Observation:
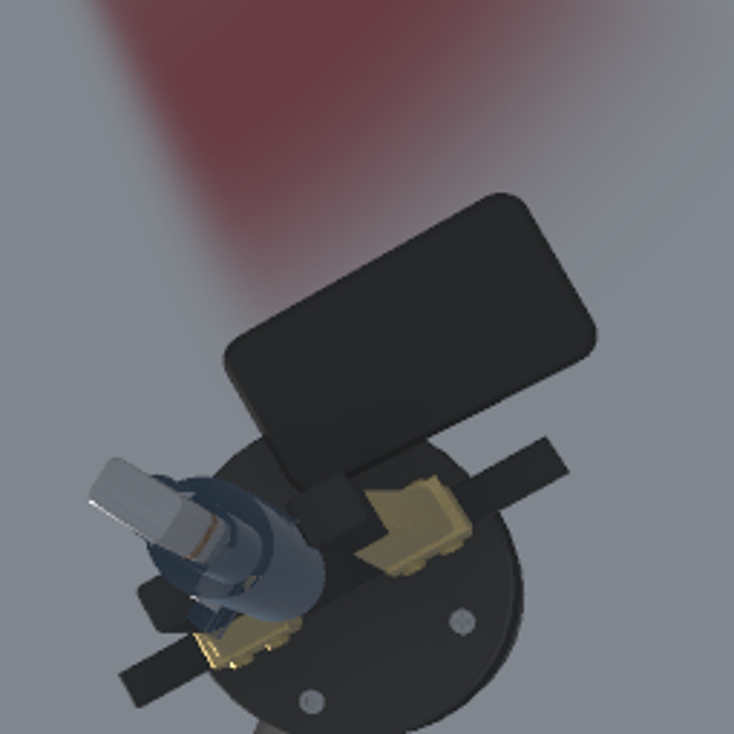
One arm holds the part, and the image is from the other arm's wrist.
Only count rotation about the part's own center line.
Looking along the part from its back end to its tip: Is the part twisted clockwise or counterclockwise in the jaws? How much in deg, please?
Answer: 28.5 degrees clockwise
